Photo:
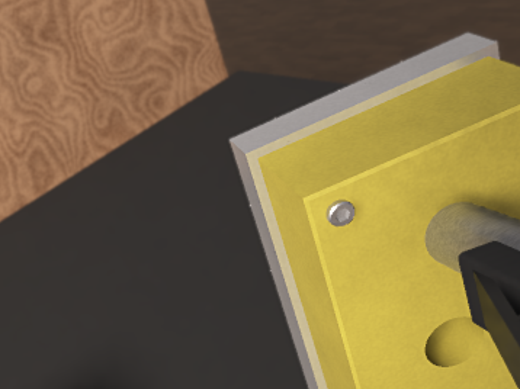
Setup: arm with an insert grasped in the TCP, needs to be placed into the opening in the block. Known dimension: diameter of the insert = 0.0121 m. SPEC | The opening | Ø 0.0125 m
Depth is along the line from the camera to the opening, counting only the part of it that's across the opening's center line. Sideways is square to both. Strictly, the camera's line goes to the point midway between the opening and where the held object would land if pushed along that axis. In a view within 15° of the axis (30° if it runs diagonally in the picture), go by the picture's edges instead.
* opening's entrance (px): (454, 342)
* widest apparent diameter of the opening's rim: 64 px
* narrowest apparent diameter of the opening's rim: 44 px

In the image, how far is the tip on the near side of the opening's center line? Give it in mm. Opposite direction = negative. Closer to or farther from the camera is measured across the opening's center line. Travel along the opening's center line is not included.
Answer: 27.8

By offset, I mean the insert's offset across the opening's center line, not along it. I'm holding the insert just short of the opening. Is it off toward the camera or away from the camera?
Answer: It's off toward the camera.
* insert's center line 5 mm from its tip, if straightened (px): (475, 245)

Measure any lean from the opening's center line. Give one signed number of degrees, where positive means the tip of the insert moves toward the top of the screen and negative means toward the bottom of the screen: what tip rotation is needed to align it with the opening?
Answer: 6

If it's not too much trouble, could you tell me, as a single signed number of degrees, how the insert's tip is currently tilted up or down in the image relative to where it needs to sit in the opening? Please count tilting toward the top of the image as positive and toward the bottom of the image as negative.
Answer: -6°
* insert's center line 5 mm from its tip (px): (474, 241)
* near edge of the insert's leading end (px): (434, 215)
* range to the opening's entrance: 19.4 cm
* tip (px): (458, 234)

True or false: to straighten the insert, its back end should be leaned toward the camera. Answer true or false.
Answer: false

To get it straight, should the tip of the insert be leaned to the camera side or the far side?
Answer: Lean it 10° to the camera side.
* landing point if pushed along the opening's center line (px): (432, 216)
